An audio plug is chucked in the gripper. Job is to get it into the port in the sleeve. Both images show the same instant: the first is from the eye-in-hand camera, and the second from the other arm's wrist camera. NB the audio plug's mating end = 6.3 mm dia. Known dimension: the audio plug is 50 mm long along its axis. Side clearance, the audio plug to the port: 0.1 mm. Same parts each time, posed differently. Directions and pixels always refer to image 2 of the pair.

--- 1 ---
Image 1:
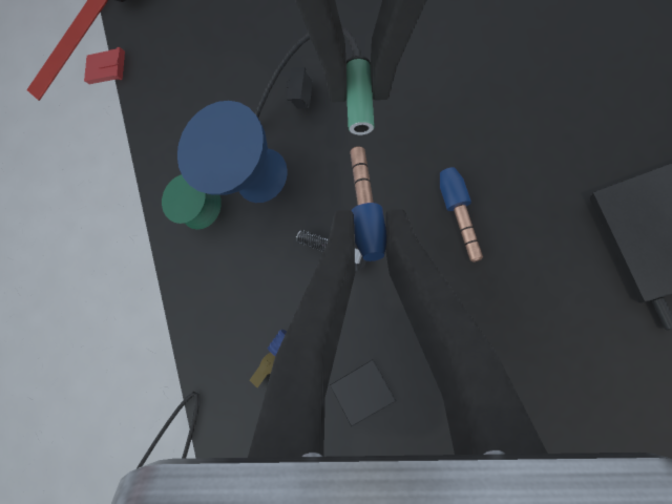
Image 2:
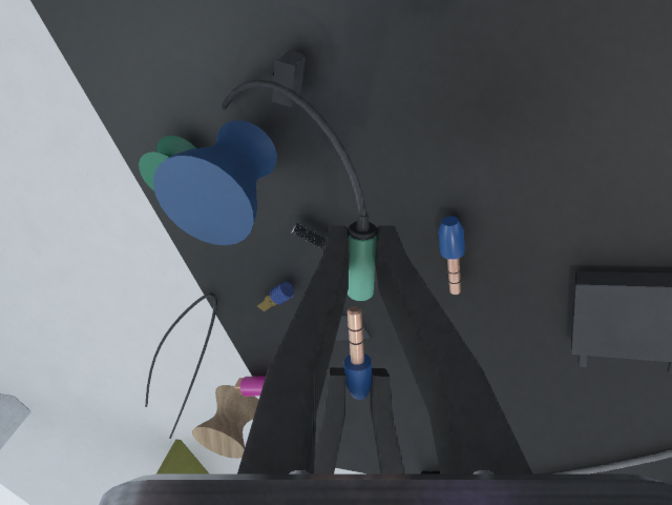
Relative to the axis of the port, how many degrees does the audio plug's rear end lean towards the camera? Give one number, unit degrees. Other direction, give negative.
8.0
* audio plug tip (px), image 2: (354, 309)
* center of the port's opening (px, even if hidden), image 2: (360, 292)

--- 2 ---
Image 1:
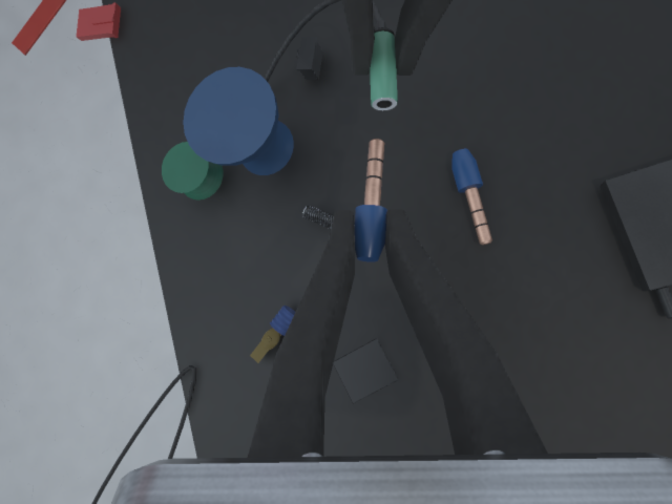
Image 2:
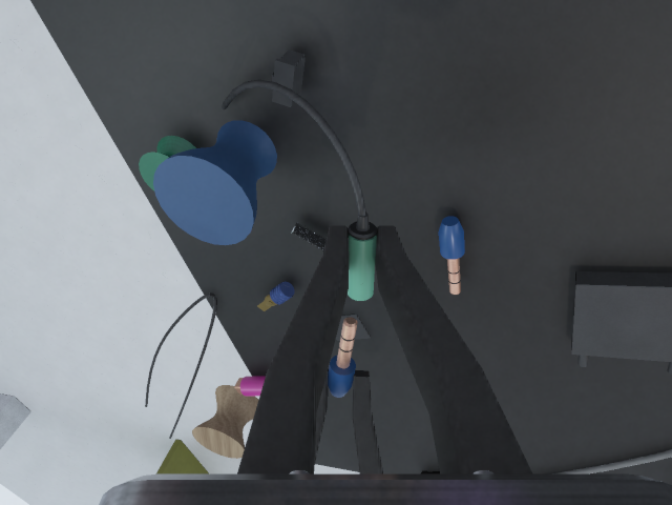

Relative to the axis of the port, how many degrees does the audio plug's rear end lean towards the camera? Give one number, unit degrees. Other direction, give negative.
0.5
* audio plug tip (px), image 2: (350, 320)
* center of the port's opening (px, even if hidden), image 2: (360, 292)

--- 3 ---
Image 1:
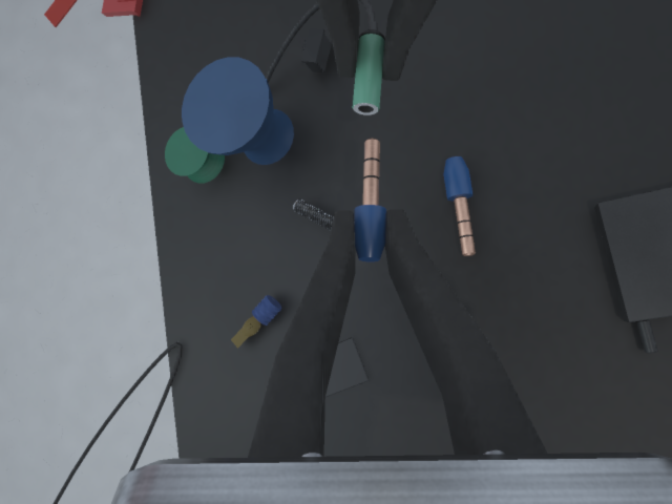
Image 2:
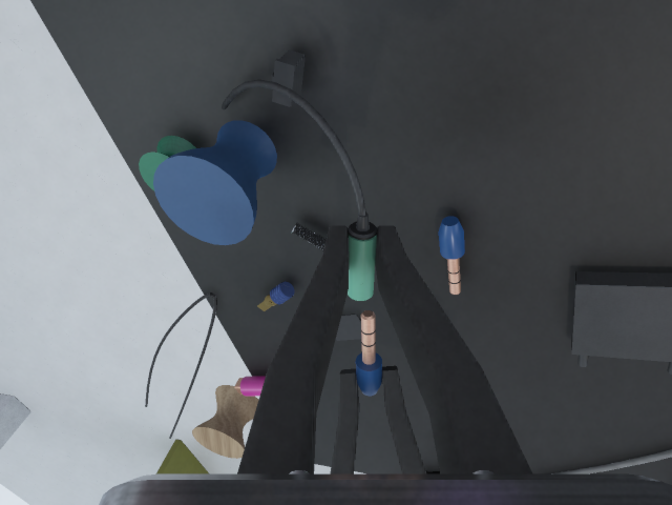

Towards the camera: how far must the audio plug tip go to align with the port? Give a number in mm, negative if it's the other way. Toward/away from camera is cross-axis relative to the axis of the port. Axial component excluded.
1.2

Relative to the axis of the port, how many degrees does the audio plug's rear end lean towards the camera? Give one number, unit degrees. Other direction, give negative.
2.8
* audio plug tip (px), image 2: (367, 313)
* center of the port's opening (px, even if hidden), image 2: (360, 292)

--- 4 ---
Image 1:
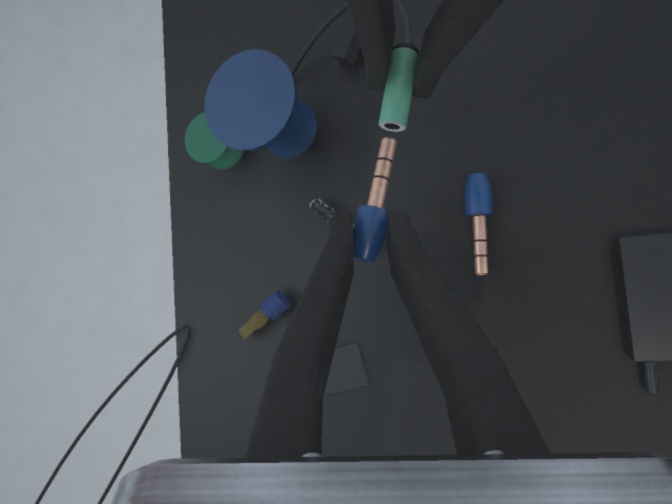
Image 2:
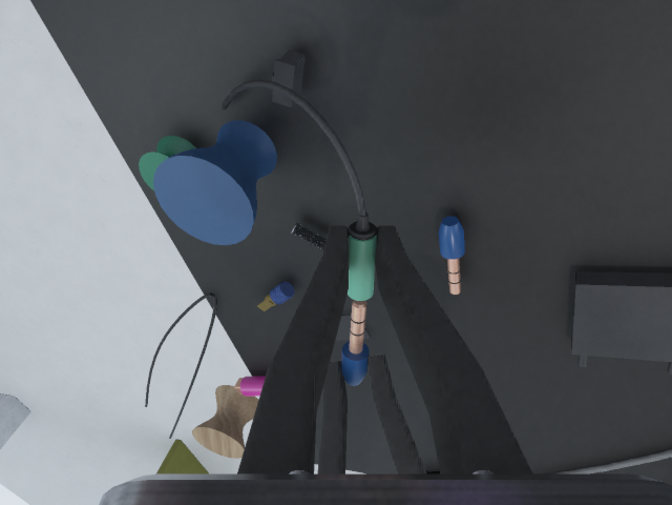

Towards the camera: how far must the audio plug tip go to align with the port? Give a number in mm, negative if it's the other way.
0.1

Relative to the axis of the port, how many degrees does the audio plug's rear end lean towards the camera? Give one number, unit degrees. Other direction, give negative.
2.1
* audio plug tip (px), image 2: (359, 301)
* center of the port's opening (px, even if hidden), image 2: (360, 292)
